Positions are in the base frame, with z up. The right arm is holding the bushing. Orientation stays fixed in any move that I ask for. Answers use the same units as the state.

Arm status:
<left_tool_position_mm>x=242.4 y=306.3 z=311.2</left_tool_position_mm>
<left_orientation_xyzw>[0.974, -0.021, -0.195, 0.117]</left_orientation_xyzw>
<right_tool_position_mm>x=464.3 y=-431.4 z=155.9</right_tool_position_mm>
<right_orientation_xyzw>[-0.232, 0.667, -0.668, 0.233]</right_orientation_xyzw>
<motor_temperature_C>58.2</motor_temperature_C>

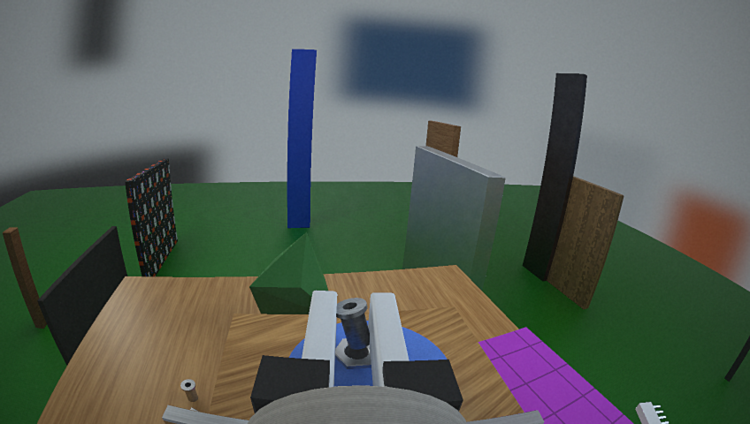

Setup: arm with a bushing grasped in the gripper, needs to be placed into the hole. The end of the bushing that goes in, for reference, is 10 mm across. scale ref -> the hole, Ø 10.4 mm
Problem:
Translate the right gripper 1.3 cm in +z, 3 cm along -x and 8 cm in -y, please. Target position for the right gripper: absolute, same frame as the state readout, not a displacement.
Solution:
x=434.3 y=-511.4 z=168.9
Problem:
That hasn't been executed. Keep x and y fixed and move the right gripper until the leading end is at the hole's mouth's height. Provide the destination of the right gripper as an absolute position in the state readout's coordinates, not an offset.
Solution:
x=464.3 y=-431.4 z=150.7
